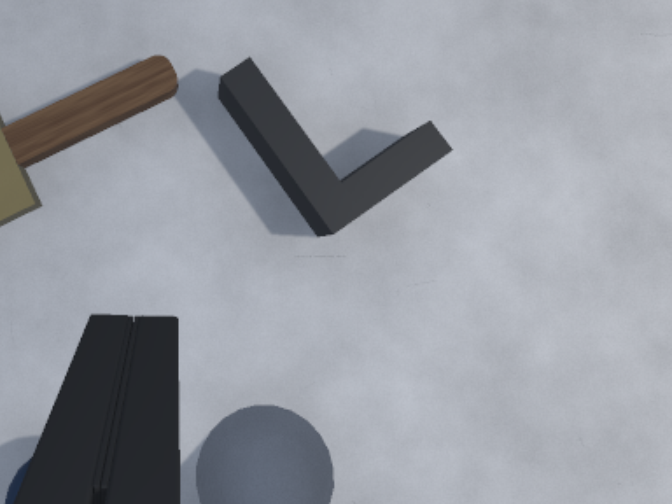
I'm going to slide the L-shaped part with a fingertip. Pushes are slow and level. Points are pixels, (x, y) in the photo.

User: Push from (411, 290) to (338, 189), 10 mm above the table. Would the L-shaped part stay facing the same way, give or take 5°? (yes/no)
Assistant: yes

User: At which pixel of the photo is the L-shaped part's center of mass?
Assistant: (321, 158)

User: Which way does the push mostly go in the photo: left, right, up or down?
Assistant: up
